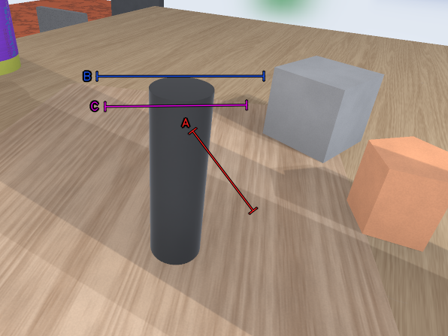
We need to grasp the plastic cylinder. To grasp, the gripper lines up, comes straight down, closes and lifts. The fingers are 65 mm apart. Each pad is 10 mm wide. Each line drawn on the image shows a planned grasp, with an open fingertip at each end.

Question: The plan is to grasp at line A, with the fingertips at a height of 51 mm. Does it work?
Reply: No.
